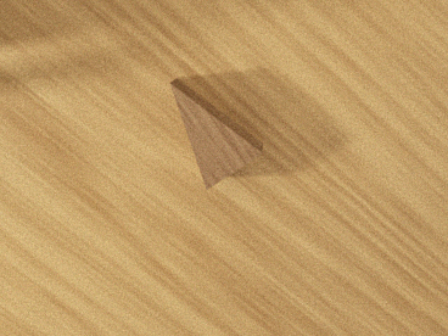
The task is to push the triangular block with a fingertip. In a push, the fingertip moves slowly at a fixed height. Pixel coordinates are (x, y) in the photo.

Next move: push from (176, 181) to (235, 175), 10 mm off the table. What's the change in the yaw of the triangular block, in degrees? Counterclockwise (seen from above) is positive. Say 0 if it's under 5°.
51
